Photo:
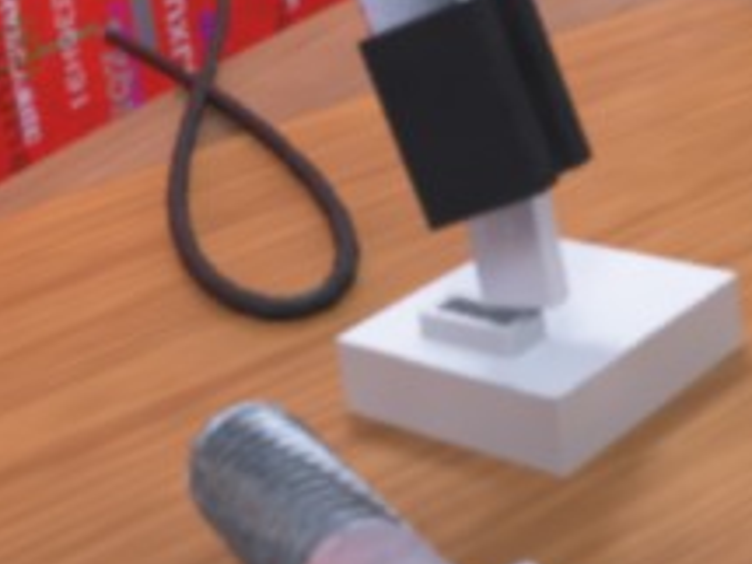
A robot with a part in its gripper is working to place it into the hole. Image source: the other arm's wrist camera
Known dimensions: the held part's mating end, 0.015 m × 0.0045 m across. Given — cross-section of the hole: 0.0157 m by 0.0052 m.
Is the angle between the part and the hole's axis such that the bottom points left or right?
right
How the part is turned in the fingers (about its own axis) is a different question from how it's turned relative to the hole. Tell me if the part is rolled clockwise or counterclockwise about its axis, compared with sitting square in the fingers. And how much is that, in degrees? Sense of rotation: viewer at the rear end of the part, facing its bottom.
clockwise, 19.1°
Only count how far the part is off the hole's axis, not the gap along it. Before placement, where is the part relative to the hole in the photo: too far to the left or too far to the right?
It's too far to the right.
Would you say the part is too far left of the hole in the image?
No
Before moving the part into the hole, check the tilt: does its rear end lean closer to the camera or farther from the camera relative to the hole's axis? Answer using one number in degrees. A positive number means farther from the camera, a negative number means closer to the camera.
9.4
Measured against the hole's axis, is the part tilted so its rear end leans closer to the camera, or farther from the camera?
farther
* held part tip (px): [527, 303]
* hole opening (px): [479, 310]
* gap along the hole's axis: 1 mm
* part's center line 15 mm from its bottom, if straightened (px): [516, 216]
